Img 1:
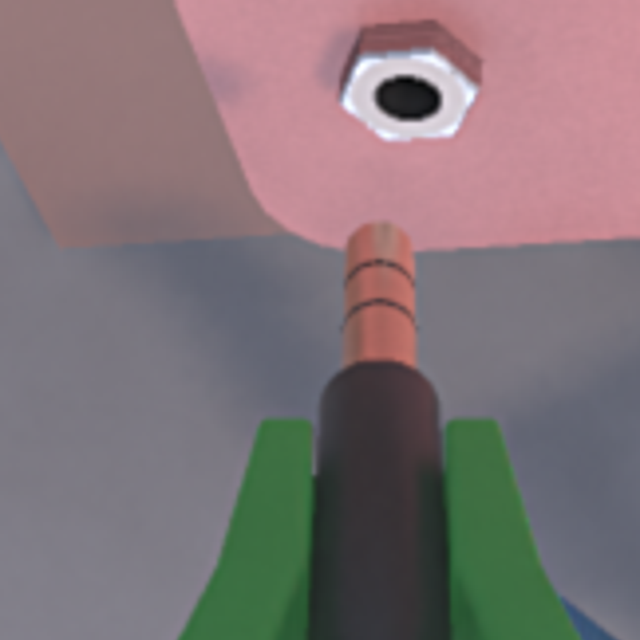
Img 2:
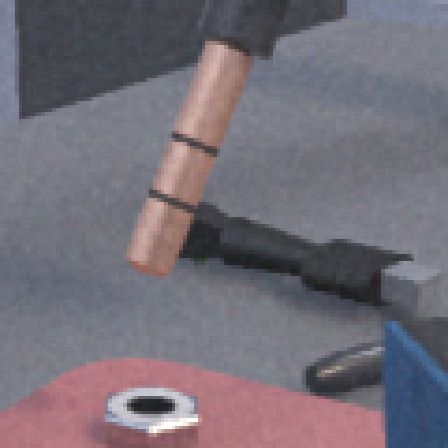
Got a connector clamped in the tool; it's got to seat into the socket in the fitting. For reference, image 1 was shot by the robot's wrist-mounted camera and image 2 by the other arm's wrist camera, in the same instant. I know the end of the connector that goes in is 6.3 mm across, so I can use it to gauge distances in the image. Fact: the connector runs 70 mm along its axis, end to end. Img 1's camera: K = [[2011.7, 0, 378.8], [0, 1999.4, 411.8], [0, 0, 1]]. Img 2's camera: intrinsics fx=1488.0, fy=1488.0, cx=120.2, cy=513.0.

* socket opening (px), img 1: (408, 98)
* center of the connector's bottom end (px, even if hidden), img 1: (379, 247)
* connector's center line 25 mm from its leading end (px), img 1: (379, 380)
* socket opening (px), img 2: (151, 405)
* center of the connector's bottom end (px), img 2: (144, 272)
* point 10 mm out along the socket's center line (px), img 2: (152, 335)
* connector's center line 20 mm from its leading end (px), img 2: (203, 121)
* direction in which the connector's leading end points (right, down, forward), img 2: [-0.36, 0.91, 0.20]
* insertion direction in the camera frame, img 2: [0.00, 0.88, 0.48]
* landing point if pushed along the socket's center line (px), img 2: (143, 404)
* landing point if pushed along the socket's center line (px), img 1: (396, 100)
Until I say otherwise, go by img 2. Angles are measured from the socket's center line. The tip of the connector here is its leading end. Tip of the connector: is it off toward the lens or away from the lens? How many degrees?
Toward the lens, 16.5°
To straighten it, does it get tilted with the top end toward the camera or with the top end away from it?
Top toward
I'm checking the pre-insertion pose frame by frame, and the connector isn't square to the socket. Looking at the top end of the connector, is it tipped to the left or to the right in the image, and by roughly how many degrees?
To the right, about 20.8°
